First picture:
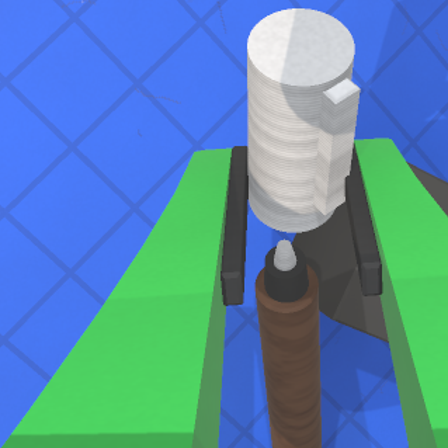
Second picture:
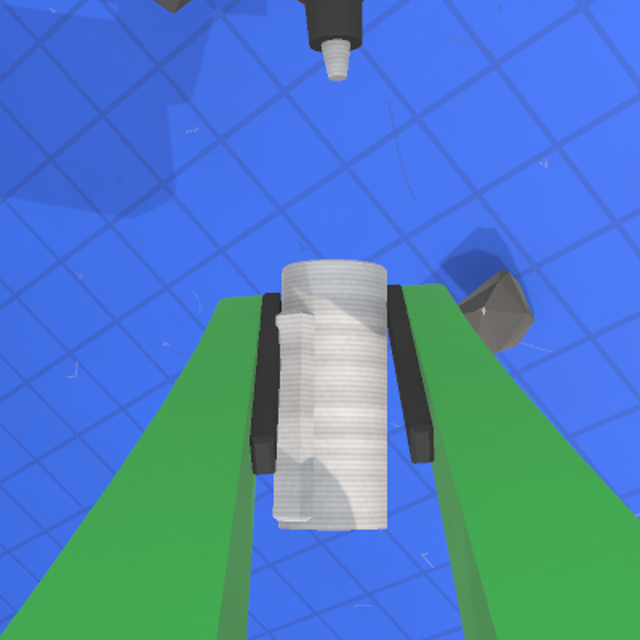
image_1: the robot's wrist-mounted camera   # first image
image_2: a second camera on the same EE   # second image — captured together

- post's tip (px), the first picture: (284, 245)
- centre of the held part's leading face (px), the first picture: (293, 196)
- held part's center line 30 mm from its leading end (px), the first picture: (300, 60)
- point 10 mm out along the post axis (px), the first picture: (282, 212)
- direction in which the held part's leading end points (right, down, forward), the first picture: [-0.05, 0.63, 0.77]
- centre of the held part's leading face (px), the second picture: (334, 268)
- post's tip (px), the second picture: (337, 78)
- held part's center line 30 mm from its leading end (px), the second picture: (333, 506)
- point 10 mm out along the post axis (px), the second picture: (341, 146)
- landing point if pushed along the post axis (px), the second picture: (323, 52)
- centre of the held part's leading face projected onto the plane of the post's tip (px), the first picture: (298, 298)
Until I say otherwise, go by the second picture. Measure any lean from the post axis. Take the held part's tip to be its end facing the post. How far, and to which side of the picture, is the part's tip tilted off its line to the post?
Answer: 3.4° to the right
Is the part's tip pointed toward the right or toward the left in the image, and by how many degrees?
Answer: Toward the right, 3.4°
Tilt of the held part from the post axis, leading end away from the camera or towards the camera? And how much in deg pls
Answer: away, 2.5°
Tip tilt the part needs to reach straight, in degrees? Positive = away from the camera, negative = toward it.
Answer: -2.5°
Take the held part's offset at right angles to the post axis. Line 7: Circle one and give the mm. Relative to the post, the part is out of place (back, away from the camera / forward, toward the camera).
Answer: Forward, toward the camera, 11.3 mm
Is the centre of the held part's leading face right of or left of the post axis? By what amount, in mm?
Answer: left, 1.8 mm
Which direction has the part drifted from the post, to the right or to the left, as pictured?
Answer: It has drifted to the left.
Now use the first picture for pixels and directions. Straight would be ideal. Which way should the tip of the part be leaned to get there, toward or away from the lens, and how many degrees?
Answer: Toward the lens, 2.4°
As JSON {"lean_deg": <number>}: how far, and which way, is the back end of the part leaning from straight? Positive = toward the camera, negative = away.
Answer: {"lean_deg": 2.4}
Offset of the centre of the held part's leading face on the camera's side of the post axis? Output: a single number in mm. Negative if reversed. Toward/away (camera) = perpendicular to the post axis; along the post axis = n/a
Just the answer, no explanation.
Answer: +11.3
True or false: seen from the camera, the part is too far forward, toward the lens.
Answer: True
